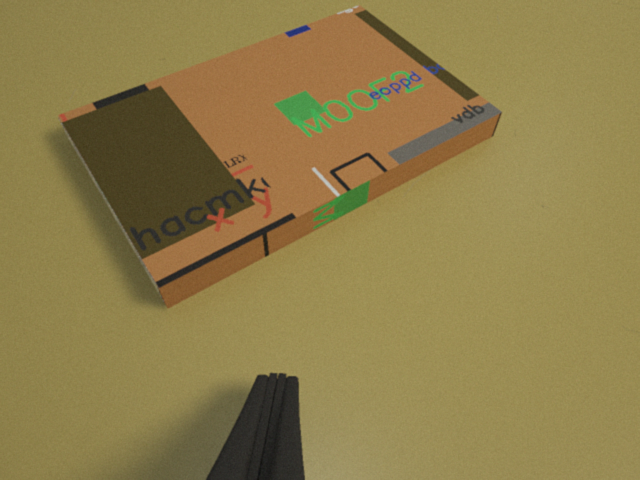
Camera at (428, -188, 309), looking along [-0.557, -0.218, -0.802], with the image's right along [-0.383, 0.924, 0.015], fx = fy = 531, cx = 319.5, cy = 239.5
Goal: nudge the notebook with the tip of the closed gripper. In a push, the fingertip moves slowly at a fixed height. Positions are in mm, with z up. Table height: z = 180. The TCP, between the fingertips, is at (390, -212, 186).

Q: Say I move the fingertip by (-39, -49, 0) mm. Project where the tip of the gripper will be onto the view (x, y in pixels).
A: (185, 218)

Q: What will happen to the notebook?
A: It slides, and turns clockwise by about 15° (seen from above).
